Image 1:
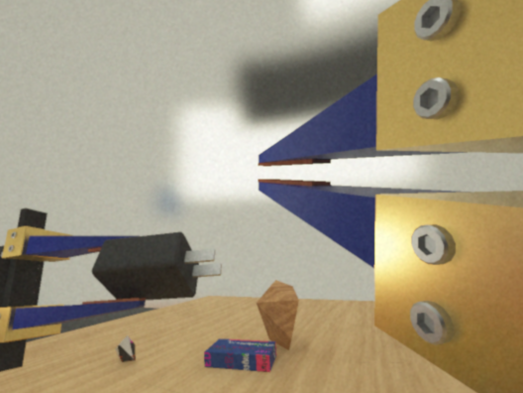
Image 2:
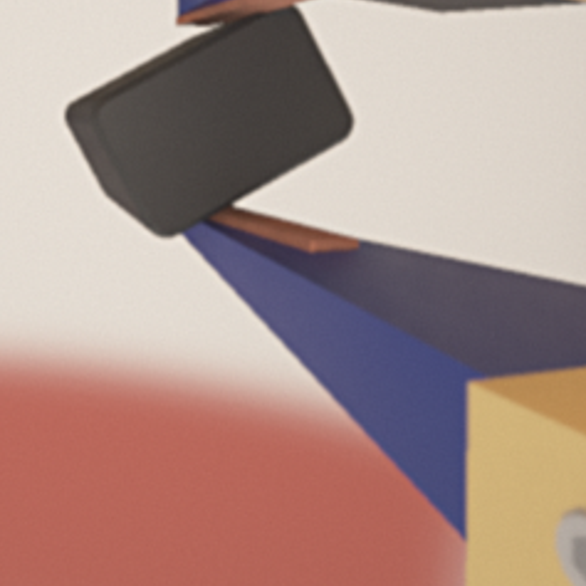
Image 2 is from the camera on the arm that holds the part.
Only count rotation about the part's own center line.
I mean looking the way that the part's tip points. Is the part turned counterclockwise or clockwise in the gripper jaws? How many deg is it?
28° counterclockwise
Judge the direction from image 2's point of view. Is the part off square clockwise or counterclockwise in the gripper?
Counterclockwise
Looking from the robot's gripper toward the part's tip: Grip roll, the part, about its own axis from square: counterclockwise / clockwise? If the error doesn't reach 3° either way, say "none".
Counterclockwise
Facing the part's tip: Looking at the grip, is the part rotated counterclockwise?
No
